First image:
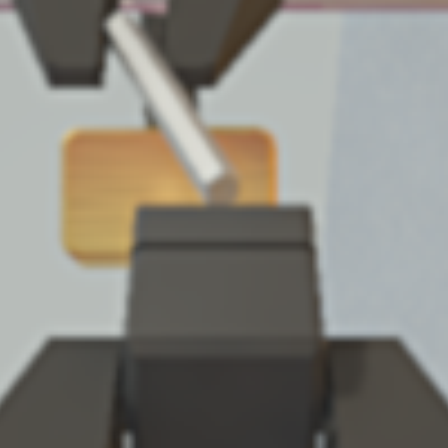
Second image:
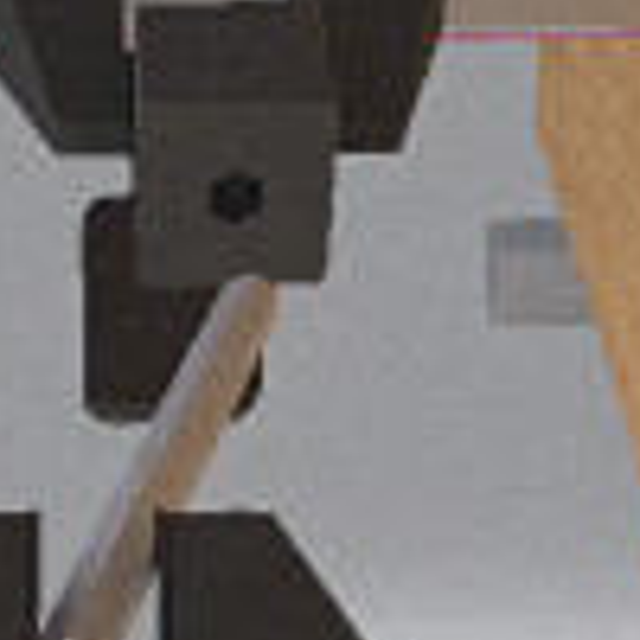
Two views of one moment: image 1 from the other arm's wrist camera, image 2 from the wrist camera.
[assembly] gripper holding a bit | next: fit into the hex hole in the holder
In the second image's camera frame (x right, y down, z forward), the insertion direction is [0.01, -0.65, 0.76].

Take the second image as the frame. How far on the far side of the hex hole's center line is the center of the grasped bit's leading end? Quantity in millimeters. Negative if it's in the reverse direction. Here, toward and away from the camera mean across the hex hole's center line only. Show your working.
Leading end at [252, 297], hex hole at [236, 197]
Gap along the axis ≈ 24.0 mm
Pushed straight in, it lands at [236, 164]
Its miss has a component of 31.7 px towards the camera
Scale that way ≈ 9.62 px/mm
Offset = 31.7 / 9.62 = 3.3 mm
So: -3.3
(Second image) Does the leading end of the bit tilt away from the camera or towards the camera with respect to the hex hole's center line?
Away
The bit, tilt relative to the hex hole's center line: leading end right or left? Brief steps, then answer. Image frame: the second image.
Leading end at [252, 297]
30 mm back along its center line: [155, 490]
If it were straight, that would be at [279, 511]
The difference has a component of 119.7 px left
At about 13.74 px/mm, that's 119.7 / 13.74 = 8.7 mm
Its rear end leans asin(8.7 / 30) = 17° that way, so its leading end points right
So: Right
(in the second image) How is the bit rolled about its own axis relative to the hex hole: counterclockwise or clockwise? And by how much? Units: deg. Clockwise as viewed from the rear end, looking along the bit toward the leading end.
Counterclockwise, 1°
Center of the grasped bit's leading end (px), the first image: [223, 190]
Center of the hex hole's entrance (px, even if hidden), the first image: [223, 280]
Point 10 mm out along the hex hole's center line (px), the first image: [223, 230]
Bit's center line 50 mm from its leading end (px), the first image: [123, 33]
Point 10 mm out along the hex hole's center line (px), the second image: [242, 249]
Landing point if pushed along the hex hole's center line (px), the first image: [223, 306]
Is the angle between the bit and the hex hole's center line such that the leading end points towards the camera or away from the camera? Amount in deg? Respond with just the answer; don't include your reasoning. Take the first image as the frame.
Towards, 2°
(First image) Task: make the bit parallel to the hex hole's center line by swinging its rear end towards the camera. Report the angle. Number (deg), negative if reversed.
+2
